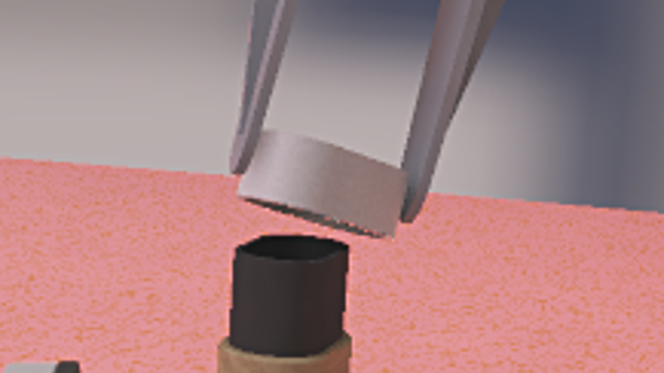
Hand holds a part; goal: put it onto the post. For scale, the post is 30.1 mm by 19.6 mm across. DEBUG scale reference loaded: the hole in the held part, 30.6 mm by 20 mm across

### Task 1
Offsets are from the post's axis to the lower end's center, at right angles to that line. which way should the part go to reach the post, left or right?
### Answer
left
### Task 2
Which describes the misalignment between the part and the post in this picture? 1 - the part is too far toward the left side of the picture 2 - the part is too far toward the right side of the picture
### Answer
2
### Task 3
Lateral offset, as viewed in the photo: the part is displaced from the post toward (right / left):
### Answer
Right
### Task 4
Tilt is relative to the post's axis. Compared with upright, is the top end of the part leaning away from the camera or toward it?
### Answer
away
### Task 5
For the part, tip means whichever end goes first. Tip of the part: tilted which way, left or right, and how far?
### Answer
11° to the left
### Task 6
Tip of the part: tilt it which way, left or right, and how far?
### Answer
11° to the right
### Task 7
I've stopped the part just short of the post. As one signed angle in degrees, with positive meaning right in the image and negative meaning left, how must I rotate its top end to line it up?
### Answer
-11°
